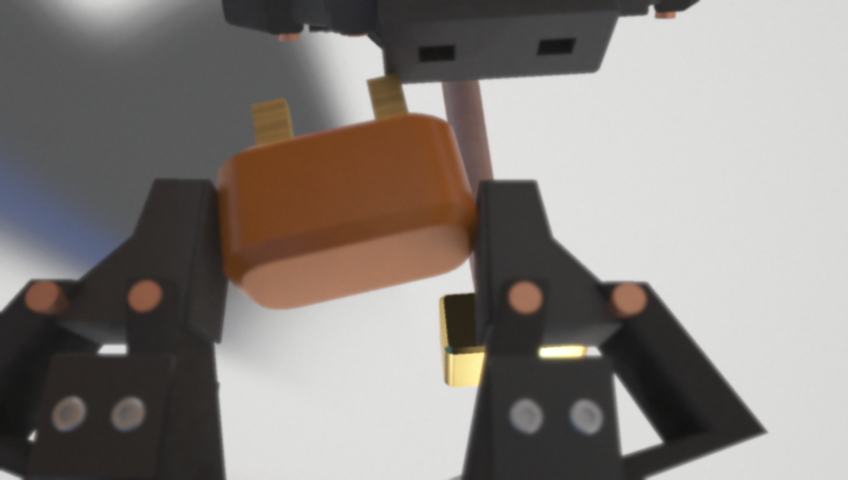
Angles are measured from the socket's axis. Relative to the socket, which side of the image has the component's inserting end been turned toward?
Left
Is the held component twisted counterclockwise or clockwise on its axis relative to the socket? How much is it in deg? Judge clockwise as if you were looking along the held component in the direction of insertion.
counterclockwise, 3.5°
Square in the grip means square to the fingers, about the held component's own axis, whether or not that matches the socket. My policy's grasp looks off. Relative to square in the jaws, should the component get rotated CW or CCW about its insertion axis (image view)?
CW
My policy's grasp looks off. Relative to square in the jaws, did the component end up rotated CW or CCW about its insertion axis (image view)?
CCW
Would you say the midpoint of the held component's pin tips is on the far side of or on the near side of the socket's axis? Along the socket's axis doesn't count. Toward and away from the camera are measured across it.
far side
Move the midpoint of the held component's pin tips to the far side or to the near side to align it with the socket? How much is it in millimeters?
near side, 6.3 mm
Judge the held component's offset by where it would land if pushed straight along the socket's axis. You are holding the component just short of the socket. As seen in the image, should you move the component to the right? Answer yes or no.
Yes
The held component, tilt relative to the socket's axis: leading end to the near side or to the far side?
far side
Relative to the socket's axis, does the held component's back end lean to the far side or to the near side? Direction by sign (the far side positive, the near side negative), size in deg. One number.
-3.9
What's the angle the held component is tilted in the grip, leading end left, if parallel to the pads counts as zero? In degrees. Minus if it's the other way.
12.4
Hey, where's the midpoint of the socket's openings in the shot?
[496, 50]
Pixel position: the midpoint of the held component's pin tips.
[327, 93]
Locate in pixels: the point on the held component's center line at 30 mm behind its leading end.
[351, 227]
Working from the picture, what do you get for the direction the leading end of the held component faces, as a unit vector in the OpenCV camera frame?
[-0.21, -0.86, 0.46]
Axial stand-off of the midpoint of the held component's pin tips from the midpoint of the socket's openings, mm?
2.2 mm
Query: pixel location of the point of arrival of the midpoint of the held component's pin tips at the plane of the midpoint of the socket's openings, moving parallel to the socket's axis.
[327, 84]
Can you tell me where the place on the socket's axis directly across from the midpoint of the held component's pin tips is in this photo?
[498, 60]
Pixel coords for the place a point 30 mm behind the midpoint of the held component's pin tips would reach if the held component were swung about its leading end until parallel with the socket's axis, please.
[328, 236]
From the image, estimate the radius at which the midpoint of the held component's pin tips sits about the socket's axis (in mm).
32.9 mm
